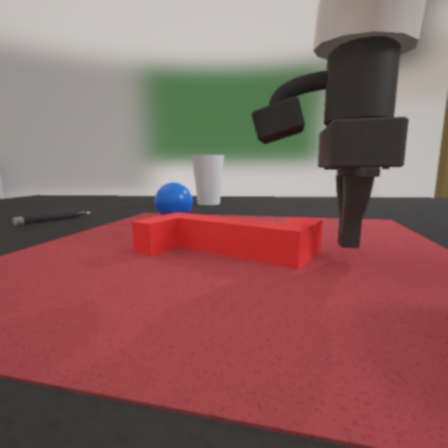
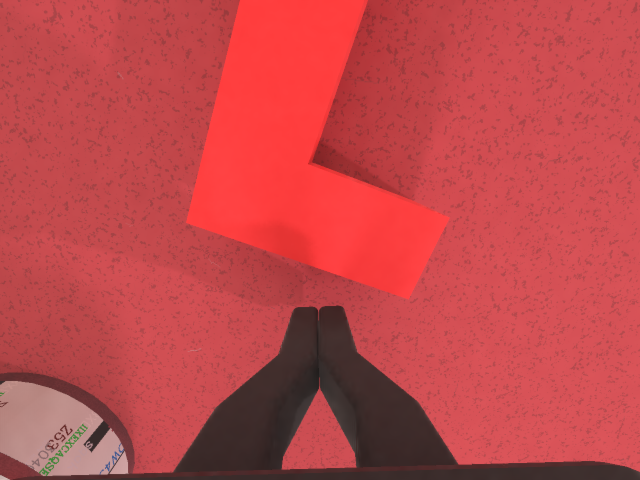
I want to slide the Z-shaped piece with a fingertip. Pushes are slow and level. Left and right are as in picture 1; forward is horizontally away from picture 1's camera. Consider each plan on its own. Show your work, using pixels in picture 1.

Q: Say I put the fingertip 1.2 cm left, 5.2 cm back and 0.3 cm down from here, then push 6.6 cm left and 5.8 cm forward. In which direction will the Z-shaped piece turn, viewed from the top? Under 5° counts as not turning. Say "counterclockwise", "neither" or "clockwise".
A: Center of mass: (227, 236)
Path: (362, 268) to (256, 247)
The line of the push goes through the center of mass.
That leaves almost no lever to turn it.
Answer: neither

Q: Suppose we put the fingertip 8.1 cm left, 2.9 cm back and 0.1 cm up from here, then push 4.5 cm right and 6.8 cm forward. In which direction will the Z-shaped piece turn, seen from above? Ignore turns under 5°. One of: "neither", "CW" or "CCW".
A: Center of mass: (227, 236)
Path: (258, 255) to (295, 235)
Looking along the push, its line passes 5.1 cm right of the center of mass.
Pushing on the right turns it counterclockwise.
Answer: CCW

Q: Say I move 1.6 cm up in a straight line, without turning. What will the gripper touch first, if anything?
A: Path of the gripper's tip: (348, 245) to (349, 227)
Height above the table: 1.3 cm to 2.9 cm
Nothing is in the way.
Answer: Nothing

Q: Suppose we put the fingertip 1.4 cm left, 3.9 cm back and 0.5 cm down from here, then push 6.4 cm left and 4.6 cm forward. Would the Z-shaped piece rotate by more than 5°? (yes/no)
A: Center of mass: (227, 236)
Path: (350, 265) to (256, 249)
Looking along the push, its line passes 0.3 cm left of the center of mass.
That leaves almost no lever to turn it.
Answer: no

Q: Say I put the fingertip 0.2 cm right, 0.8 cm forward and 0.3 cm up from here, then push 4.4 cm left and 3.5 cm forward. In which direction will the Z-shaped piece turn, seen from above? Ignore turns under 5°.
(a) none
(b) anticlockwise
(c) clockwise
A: Center of mass: (227, 236)
Path: (347, 240) to (288, 232)
Looking along the push, its line passes 4.9 cm right of the center of mass.
Pushing on the right turns it counterclockwise.
Answer: b
